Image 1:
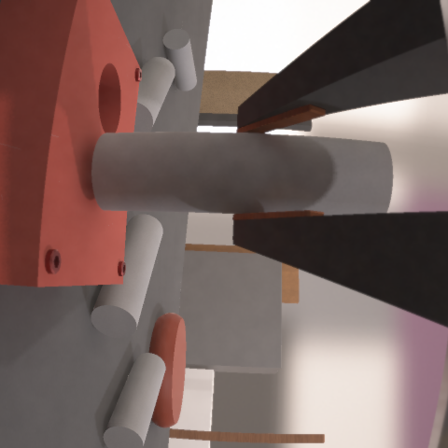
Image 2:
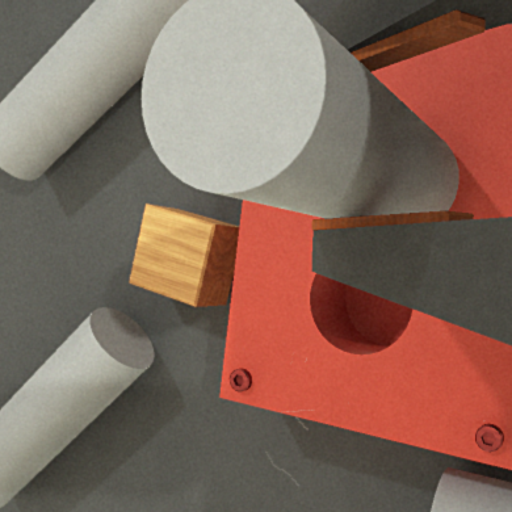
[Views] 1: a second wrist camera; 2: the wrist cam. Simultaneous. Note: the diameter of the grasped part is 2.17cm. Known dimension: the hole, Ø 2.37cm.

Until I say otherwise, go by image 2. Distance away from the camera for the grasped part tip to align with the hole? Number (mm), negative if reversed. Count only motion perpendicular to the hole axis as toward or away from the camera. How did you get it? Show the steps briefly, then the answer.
Image 2: tip at [404, 181], hole at [359, 300]
Image 1: tip at [106, 171], hole at [110, 99]
Let g be the gap along the axis, d the offset away from image 2's camera, and s the offset downward in image 2
s ≈ -25.8 mm
In image 2 it looks -10.7 mm out along the axis: 0.34 g + 0.91 d + 0.23 s = -10.7
In image 1 it looks -1.7 mm out along the axis: 0.95 g + 0.27 d + 0.14 s = -1.7
Solving: g = 3.9 mm, d = -6.7 mm
So: +6.7
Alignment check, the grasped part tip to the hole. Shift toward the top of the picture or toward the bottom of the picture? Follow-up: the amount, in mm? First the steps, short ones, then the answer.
Tip at [404, 181], hole at [359, 300]
Gap along the axis ≈ 3.7 mm
Pushed straight in, it lands at [409, 183]
Its miss has a component of 123.0 px toward the top of the picture
Scale that way ≈ 4.76 px/mm
Offset = 123.0 / 4.76 = 25.8 mm
So: down, 25.8 mm
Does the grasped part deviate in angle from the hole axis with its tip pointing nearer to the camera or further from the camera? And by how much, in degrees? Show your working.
If it were straight, the grasped part would be seen about 18° from end-on
It's seen about 16° from end-on
Its tail end leans 18 - 16 = 2° nearer to the camera, so its tip points further from the camera
So: further, 2°
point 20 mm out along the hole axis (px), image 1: [173, 98]
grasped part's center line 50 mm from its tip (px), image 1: [289, 175]
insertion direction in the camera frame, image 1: [-1.00, -0.04, 0.04]
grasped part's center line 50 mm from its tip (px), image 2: [315, 134]
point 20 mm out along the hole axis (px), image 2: [323, 302]
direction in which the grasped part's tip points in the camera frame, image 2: [0.40, -0.04, 0.91]
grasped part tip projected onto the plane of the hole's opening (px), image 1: [93, 172]
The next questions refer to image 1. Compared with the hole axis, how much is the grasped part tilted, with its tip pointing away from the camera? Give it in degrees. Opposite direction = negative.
+2
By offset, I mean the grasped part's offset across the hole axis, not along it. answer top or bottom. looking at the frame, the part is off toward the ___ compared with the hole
bottom
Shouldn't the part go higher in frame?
Yes
